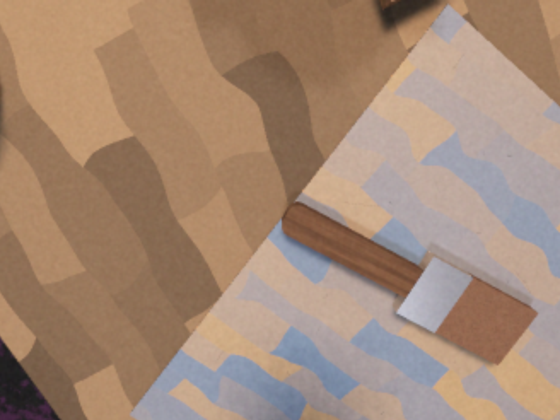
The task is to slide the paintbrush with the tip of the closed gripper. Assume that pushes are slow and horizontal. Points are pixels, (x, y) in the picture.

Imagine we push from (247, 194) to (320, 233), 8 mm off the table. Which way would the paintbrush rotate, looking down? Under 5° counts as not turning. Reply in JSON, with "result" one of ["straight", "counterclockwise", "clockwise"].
{"result": "straight"}
